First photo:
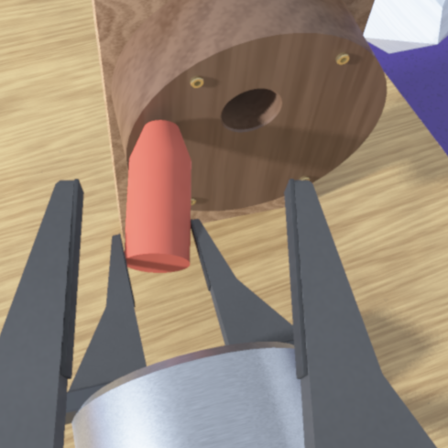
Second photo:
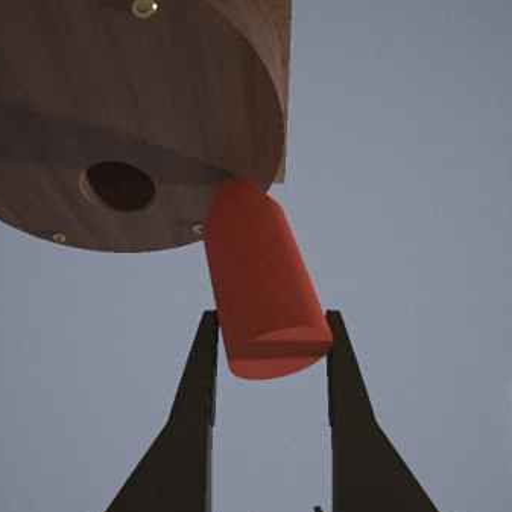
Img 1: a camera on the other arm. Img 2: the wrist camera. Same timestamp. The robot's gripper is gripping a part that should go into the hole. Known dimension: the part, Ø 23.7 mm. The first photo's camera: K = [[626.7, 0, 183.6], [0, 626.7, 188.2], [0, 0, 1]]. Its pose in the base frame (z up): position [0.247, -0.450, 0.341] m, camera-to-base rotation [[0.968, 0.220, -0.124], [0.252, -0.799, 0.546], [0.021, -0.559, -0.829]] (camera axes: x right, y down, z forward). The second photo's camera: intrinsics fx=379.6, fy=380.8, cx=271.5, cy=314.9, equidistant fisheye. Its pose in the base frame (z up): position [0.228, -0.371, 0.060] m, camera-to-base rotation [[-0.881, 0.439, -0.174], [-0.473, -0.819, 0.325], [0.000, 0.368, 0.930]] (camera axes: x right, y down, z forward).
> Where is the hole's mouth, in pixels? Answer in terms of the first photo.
[251, 111]
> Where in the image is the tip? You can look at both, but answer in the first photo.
[161, 129]
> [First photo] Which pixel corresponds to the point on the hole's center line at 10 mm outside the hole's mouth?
[258, 129]
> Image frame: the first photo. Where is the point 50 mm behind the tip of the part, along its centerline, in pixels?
[157, 250]
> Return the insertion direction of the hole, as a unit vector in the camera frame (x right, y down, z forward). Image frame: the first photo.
[-0.23, -0.81, 0.54]
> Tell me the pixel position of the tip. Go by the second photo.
[234, 195]
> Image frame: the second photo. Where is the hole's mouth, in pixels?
[117, 189]
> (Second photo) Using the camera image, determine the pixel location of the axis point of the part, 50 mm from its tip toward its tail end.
[276, 337]
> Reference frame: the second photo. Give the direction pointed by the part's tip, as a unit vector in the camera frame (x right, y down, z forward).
[-0.24, -0.82, 0.52]
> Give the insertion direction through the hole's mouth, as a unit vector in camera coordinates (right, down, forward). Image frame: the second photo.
[-0.01, -0.93, 0.37]
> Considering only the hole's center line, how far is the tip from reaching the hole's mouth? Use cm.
0.34 cm
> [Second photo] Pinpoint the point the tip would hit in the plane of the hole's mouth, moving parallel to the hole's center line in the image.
[235, 187]
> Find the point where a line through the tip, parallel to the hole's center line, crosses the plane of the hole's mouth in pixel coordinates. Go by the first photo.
[159, 122]
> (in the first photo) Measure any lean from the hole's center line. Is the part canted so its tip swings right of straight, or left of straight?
Right
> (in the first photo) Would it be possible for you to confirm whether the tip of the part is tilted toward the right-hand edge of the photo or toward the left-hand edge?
It is tilted toward the right-hand edge.
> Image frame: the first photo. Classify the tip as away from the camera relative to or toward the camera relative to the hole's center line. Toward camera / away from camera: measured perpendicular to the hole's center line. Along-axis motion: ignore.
toward
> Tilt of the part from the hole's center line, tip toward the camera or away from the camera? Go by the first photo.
toward
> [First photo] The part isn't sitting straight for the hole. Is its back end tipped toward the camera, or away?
Away
